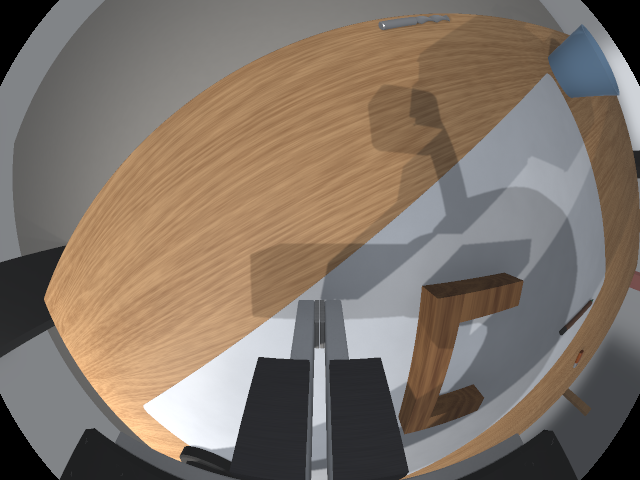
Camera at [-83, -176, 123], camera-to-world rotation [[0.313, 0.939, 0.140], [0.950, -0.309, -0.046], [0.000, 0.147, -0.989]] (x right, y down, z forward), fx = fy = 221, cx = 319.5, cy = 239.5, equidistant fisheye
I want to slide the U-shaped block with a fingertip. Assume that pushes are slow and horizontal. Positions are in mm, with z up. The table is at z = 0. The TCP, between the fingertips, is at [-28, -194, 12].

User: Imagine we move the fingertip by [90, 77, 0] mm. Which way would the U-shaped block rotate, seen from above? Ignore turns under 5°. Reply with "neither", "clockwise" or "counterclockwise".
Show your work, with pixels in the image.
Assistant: The push goes from [319, 313] to [451, 371].
In the image, it goes mostly right.
The center of mass is at [447, 367].
The push's line passes through the center of mass.
Pushing right, through the center of mass, slides it with almost no turn.
Answer: neither
